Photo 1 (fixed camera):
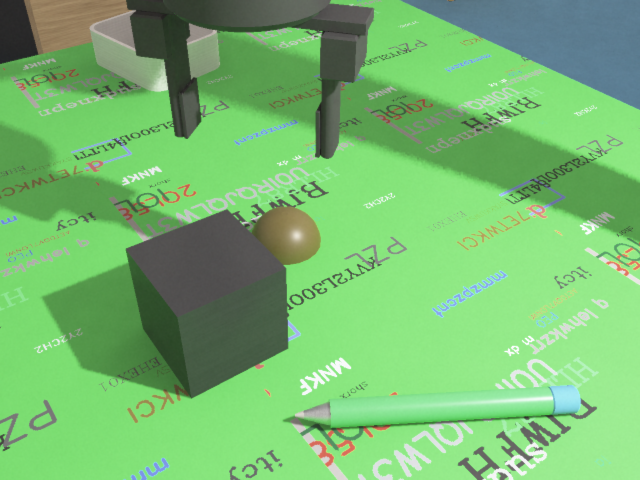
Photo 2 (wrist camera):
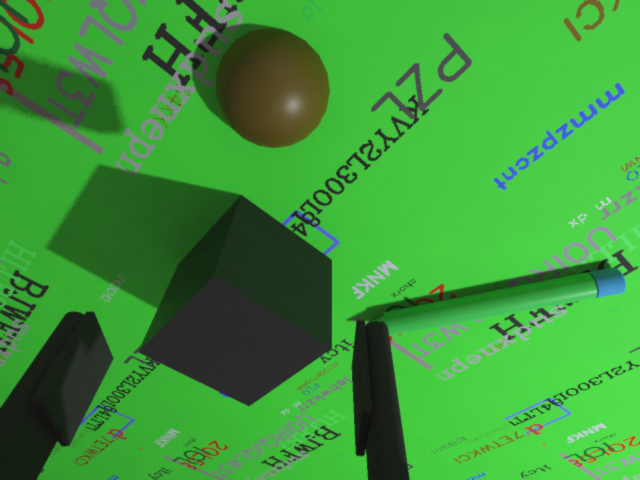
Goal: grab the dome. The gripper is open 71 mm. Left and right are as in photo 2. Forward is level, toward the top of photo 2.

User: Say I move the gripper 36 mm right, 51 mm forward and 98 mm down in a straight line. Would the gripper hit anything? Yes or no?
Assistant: Yes
